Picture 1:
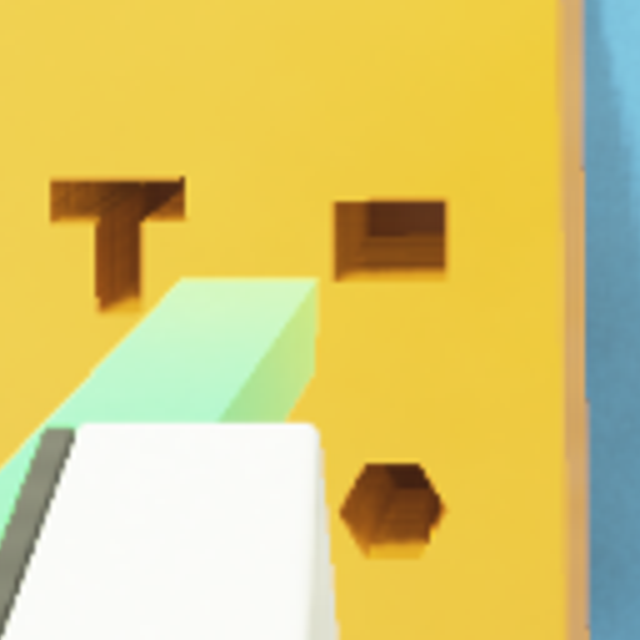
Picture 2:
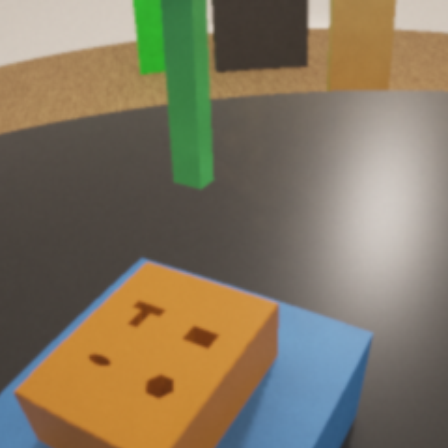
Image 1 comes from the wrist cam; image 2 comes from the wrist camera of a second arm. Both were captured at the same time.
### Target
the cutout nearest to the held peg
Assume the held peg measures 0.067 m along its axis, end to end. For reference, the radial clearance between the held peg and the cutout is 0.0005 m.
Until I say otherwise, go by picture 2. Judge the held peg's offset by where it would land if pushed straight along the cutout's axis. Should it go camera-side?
Yes.
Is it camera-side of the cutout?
No.
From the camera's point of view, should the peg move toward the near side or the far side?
Toward the near side.
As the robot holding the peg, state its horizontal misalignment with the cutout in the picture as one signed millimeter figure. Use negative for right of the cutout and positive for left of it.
-1.9 mm
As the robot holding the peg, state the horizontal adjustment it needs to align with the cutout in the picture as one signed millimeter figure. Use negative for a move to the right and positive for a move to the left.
+1.9 mm
